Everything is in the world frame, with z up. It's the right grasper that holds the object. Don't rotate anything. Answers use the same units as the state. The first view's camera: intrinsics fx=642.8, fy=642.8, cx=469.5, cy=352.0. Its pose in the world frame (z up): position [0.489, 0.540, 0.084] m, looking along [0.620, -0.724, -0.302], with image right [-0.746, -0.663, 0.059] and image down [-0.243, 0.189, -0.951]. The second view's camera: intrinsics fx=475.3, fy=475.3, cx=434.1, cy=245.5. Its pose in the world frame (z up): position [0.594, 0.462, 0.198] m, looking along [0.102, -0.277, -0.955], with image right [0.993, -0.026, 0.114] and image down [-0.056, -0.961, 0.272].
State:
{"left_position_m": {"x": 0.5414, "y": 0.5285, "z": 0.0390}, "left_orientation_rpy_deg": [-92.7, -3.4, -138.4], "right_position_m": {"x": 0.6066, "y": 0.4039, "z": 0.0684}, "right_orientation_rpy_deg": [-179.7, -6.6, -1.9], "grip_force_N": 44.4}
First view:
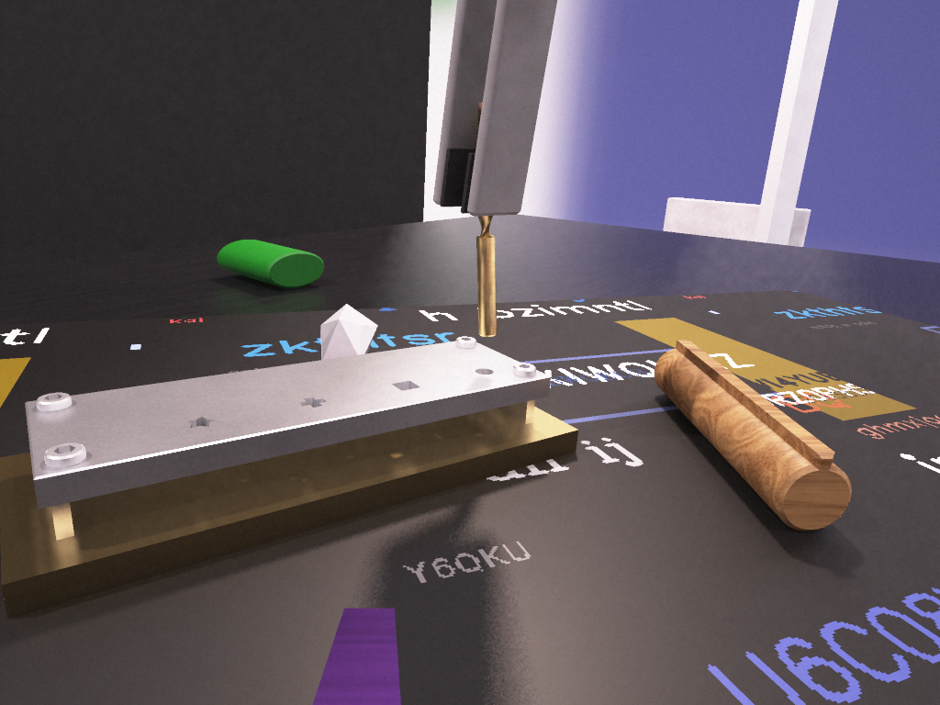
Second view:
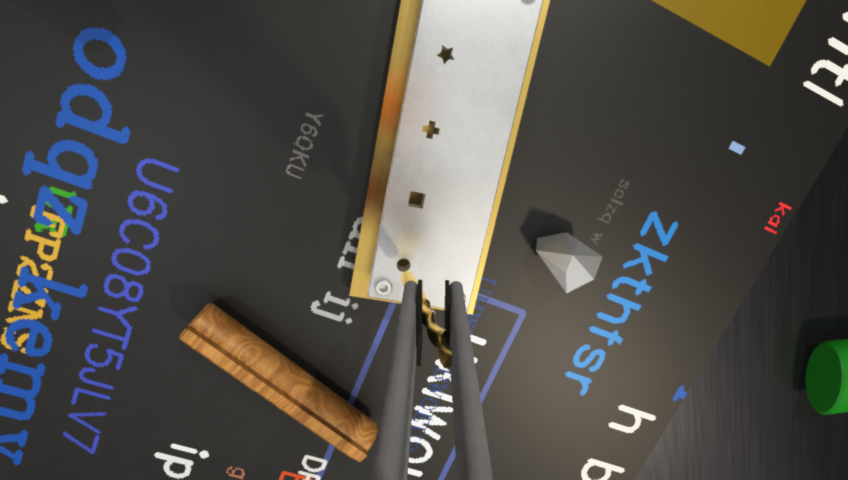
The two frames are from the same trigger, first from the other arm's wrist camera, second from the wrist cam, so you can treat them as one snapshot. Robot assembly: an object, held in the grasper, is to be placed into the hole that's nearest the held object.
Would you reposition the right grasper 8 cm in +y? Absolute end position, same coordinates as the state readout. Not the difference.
{"x": 0.6066, "y": 0.4839, "z": 0.0684}

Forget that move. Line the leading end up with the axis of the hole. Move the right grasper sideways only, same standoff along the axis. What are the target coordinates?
{"x": 0.6059, "y": 0.4051, "z": 0.0684}
